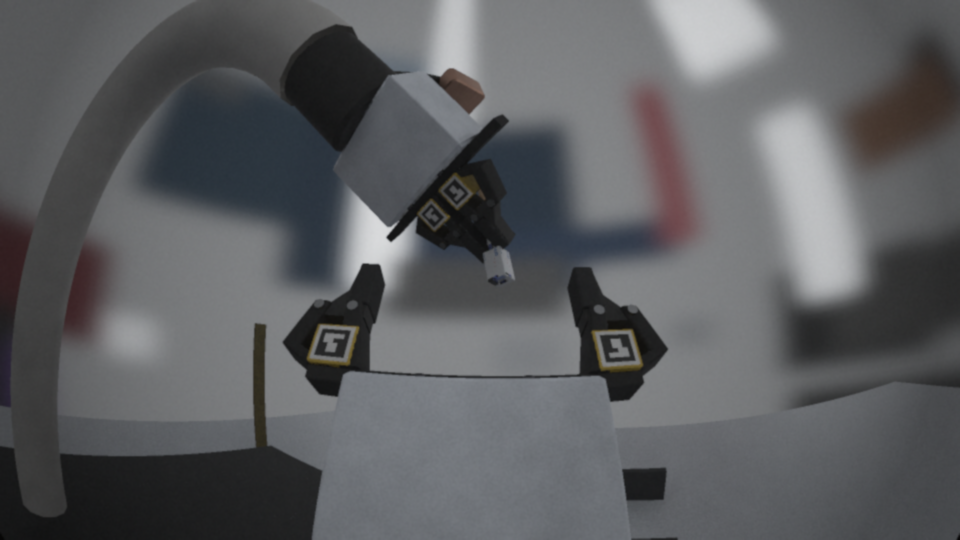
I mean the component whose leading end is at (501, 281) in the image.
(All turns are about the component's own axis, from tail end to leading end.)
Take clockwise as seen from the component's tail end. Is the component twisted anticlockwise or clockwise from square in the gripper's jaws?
anticlockwise
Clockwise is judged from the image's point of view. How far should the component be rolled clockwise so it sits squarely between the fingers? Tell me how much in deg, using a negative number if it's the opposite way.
-17
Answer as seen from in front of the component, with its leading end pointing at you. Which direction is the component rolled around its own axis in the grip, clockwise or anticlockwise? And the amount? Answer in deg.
clockwise, 17°
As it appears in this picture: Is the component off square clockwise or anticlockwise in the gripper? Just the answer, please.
clockwise
